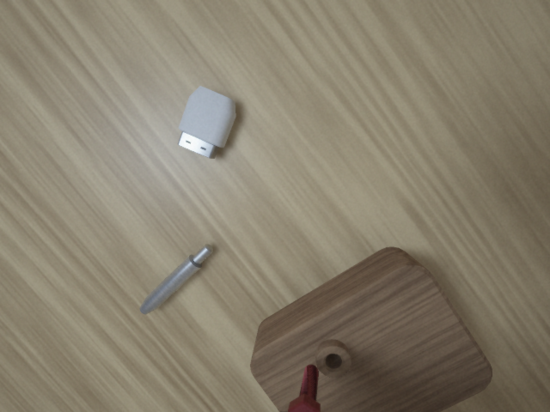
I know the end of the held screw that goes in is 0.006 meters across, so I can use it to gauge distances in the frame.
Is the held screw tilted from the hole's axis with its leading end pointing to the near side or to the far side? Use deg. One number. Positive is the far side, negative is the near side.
+18
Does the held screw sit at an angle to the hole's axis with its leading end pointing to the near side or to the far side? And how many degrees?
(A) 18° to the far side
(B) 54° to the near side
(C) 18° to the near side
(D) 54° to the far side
A
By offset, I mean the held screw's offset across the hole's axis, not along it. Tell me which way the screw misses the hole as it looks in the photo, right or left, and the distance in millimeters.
Left, 9.5 millimeters
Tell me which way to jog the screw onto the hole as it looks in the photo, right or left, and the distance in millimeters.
Right, 9.5 millimeters
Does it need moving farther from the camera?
No.
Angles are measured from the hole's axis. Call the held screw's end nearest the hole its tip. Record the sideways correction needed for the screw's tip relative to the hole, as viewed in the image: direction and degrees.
Left, 4°
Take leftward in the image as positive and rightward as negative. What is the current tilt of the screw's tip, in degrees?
-4°
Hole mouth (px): (333, 362)
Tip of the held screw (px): (311, 371)
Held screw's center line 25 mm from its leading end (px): (306, 403)
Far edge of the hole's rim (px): (334, 370)
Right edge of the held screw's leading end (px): (318, 371)
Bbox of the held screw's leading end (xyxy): [304, 364, 318, 379]
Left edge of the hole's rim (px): (325, 363)
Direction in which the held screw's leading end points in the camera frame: [0.19, 0.16, 0.97]
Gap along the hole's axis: 3.1 mm
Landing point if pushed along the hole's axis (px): (311, 366)
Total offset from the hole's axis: 9.5 mm
